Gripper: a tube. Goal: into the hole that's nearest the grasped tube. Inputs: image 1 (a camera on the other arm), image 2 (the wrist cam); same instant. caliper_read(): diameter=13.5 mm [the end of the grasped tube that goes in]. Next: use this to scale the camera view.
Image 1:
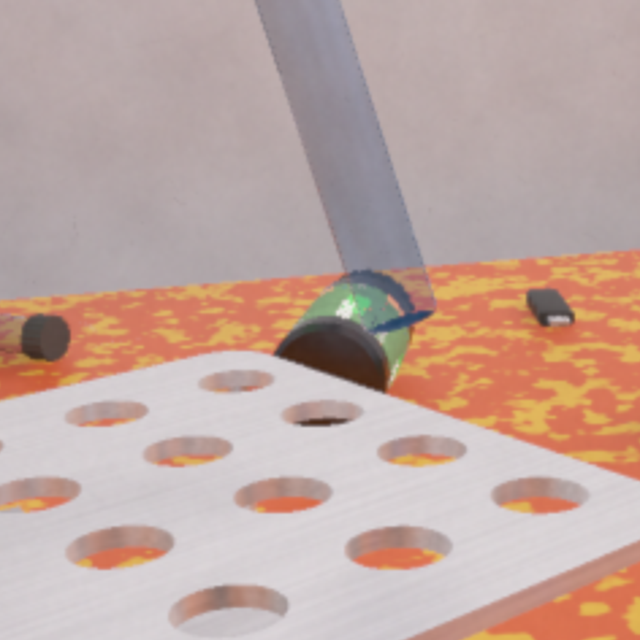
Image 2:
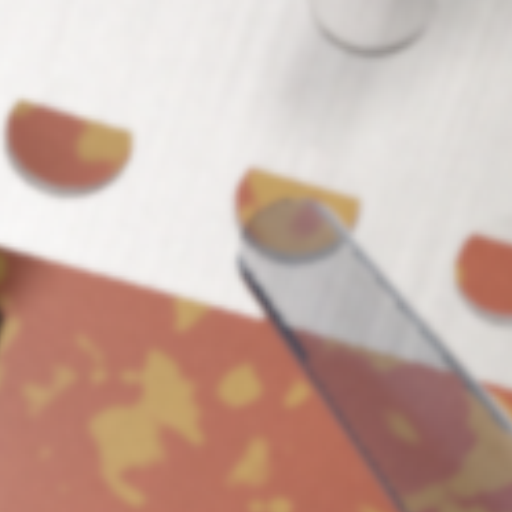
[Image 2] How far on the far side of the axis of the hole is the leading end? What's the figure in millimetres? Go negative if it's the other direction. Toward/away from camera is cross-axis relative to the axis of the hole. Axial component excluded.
-5.7

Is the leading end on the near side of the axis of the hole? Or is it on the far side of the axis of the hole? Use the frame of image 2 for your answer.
Near side

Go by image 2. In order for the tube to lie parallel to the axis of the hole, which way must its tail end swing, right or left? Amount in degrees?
Left, 15.1°

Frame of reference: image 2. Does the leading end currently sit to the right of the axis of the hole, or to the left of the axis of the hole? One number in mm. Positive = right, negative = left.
-0.6

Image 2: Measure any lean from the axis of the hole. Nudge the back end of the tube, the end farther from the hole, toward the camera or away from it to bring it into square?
Away from it

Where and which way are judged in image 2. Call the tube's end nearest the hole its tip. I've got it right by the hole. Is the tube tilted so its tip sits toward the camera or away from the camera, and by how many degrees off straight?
Tip away from the camera, 6.1°

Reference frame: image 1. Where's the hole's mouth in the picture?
(421, 450)

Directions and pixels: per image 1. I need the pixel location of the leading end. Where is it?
(402, 321)

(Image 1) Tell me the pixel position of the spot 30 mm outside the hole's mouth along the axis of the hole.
(416, 291)

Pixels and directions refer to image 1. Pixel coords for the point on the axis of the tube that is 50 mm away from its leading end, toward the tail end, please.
(310, 41)

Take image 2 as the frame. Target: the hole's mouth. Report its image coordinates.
(297, 206)

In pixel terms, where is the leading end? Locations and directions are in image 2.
(289, 249)

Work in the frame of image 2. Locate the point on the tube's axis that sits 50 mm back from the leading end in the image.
(412, 410)

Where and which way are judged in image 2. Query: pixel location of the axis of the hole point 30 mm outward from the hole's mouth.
(291, 309)

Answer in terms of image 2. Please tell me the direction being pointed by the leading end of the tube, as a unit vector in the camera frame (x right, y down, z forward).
[-0.38, -0.16, 0.91]

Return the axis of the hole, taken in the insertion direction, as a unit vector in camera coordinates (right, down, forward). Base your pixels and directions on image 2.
[-0.12, -0.26, 0.96]

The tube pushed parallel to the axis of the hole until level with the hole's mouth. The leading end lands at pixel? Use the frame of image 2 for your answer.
(294, 166)

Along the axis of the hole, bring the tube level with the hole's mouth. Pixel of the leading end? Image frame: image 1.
(406, 460)

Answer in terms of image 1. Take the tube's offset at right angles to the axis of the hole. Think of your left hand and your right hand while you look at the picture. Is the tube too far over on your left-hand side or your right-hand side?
It's too far over on the left-hand side.

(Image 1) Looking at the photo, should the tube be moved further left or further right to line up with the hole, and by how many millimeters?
Further right, 2.8 mm

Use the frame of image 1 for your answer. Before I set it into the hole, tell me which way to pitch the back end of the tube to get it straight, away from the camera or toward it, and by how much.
Toward the camera by 4.0°
